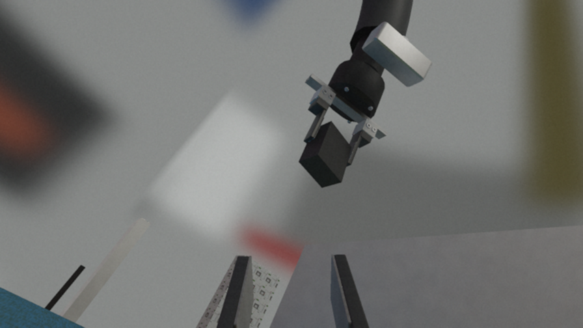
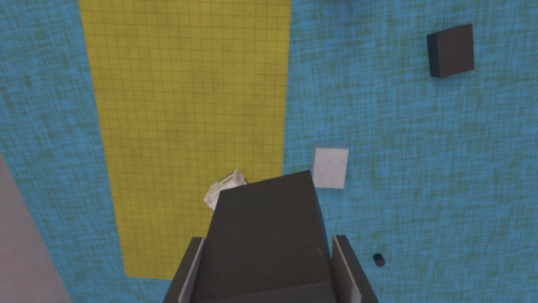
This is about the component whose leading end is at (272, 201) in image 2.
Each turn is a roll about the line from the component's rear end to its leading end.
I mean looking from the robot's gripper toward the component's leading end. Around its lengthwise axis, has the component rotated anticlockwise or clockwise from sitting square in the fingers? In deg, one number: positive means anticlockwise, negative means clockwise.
16
